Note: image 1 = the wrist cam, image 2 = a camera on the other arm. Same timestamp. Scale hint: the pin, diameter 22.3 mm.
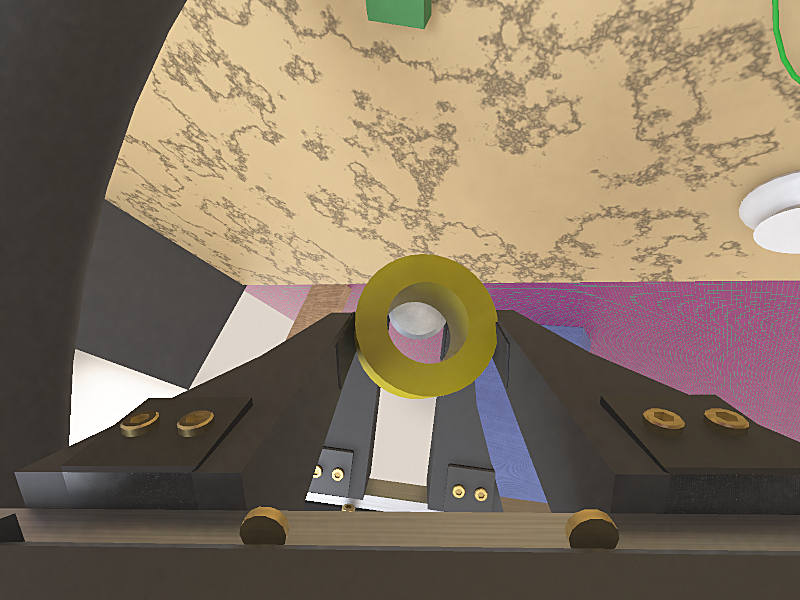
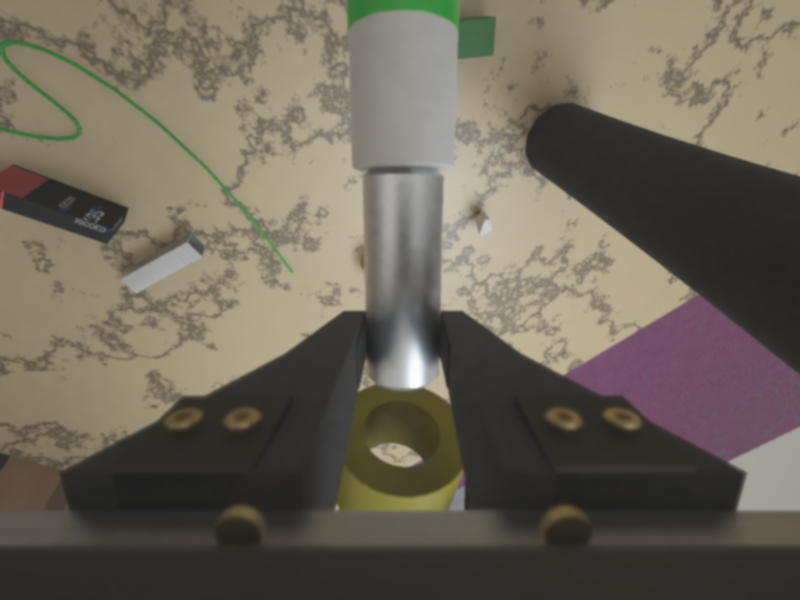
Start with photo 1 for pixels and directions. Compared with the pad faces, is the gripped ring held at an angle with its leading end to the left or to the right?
left

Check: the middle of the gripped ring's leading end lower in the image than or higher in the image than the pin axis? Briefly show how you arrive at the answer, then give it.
Leading end at [416, 335], pin at [418, 309]
Gap along the axis ≈ 13.5 mm
Pushed straight on, it lands at [416, 331]
Its miss has a component of 21.8 px toward the bottom of the picture
Scale that way ≈ 2.74 px/mm
Offset = 21.8 / 2.74 = 8.0 mm
Answer: lower

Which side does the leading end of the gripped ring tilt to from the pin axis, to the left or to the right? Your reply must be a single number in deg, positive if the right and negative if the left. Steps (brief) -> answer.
Leading end at [416, 335]
20 mm back along its center line: [427, 322]
If it were straight, that would be at [415, 344]
The difference has a component of 12.3 px to the right
At about 3.58 px/mm, that's 12.3 / 3.58 = 3.4 mm
Its rear end leans asin(3.4 / 20) = 10° that way, so its leading end points to the left
Answer: -10

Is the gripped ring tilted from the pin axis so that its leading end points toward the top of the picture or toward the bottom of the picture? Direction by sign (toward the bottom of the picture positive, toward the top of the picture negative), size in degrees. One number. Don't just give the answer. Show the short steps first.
Leading end at [416, 335]
20 mm back along its center line: [427, 322]
If it were straight, that would be at [415, 344]
The difference has a component of 21.3 px toward the top of the picture
At about 3.57 px/mm, that's 21.3 / 3.57 = 6.0 mm
Its rear end leans asin(6.0 / 20) = 17° that way, so its leading end points toward the bottom of the picture
Answer: 17

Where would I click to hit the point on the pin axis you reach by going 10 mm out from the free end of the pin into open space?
[418, 311]

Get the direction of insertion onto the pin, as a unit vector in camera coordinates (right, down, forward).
[0.05, 0.00, 1.00]

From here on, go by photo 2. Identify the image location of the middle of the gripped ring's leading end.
[402, 430]

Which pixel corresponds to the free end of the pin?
[403, 377]

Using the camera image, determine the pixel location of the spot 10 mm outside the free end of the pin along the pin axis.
[403, 406]

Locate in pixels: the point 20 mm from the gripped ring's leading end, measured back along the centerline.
[393, 471]

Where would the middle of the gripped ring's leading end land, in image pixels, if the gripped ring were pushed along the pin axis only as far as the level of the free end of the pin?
[402, 389]
